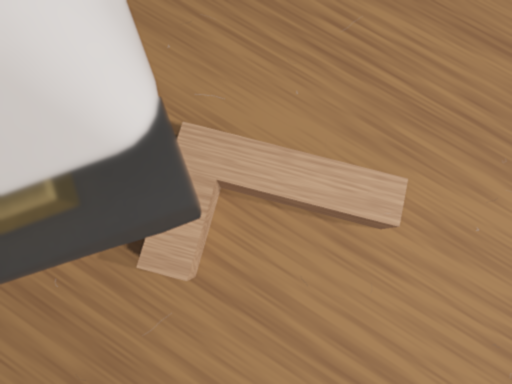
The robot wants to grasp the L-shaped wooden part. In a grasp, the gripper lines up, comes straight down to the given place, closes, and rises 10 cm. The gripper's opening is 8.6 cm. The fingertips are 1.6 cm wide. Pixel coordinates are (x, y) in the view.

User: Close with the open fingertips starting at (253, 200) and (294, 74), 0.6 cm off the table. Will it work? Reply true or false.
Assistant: true
